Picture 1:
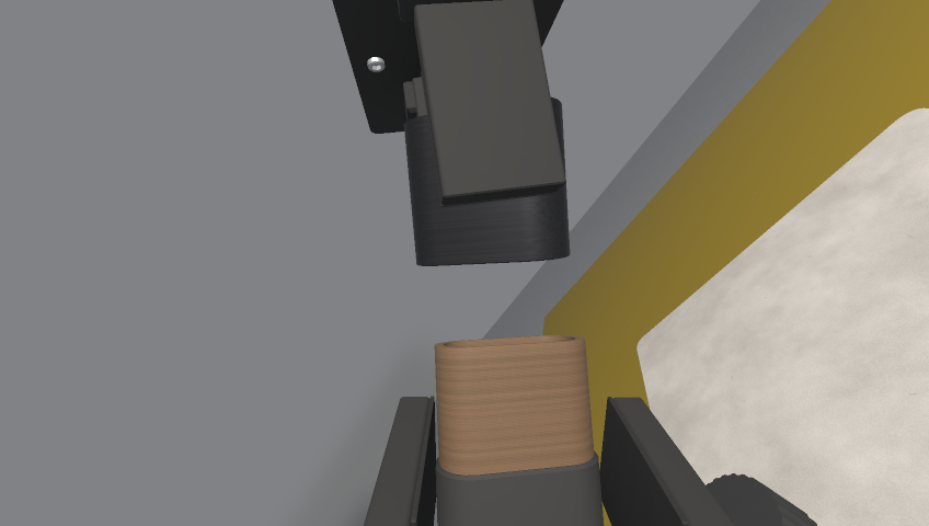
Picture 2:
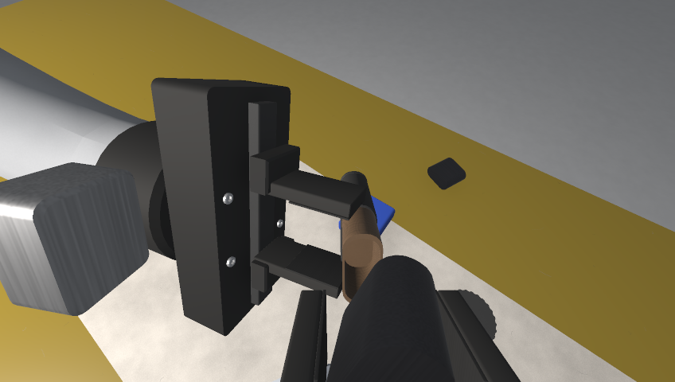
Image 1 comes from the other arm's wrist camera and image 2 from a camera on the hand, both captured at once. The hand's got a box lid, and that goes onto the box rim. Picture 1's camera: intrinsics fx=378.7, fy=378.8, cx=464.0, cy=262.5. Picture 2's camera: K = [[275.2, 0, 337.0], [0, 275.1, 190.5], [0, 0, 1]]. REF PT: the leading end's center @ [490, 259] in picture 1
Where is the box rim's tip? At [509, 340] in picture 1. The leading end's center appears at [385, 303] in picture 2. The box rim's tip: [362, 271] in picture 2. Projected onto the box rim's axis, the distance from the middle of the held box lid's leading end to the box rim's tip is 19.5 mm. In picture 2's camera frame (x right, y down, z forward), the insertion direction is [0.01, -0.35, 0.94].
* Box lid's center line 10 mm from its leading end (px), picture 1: [487, 219]
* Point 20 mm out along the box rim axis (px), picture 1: [504, 254]
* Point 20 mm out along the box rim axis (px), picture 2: [366, 309]
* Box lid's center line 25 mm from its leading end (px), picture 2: [381, 372]
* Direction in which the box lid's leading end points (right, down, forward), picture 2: [0.20, -0.29, 0.93]
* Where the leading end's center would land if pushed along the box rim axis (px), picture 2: [378, 267]
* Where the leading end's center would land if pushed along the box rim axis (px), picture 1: [494, 339]
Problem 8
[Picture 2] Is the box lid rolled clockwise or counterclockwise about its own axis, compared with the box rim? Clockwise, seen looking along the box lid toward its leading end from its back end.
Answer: Clockwise
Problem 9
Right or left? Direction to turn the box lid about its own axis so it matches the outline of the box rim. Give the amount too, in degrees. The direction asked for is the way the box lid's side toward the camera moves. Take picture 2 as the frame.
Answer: Left, 26 deg
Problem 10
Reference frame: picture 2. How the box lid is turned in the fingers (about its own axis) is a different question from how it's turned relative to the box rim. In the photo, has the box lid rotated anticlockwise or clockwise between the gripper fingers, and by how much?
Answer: It has rotated 27° clockwise between the fingers.
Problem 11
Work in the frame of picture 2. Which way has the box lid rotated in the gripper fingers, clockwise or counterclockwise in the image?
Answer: Clockwise
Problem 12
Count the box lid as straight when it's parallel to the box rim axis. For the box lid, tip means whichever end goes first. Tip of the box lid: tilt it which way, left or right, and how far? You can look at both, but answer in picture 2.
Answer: 10° to the left
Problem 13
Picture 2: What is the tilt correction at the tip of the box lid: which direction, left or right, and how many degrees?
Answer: Left, 10°
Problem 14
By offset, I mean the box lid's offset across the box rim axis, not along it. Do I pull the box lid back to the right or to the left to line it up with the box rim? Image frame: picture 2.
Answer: left
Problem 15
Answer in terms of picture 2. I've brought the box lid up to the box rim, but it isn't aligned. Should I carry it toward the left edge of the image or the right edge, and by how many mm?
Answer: The left edge, 6.5 mm
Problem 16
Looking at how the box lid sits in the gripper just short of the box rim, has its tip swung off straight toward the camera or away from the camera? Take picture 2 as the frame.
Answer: Its tip has swung 5° away from the camera.
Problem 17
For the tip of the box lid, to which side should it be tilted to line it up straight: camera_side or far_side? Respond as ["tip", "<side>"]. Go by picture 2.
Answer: ["tip", "camera_side"]
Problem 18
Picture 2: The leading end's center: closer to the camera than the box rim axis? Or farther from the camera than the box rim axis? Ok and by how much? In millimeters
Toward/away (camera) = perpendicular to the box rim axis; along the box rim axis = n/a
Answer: Closer, 1.1 mm
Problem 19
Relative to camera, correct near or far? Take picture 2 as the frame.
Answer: Far
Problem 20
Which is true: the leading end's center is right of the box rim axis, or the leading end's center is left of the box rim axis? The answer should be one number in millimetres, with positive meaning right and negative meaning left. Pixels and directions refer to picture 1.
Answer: -3.4
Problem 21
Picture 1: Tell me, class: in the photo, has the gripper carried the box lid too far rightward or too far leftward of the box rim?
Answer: It has carried it too far leftward.
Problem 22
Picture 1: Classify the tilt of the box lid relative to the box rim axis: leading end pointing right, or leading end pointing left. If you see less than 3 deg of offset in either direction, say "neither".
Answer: neither
